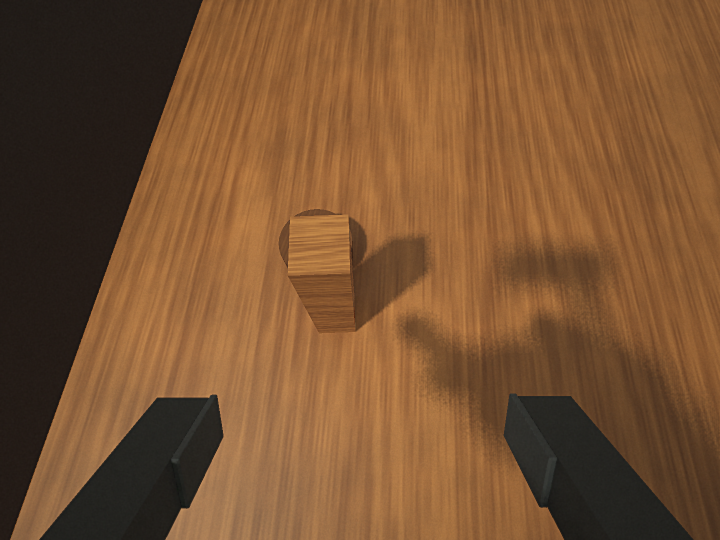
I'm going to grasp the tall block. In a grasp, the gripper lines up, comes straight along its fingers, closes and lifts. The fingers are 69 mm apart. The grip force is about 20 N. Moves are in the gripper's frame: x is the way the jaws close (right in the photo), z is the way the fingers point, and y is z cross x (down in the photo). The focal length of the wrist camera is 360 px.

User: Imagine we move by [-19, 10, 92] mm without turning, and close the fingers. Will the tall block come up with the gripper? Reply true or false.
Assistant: true

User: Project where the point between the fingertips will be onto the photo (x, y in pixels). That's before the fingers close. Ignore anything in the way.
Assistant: [324, 301]
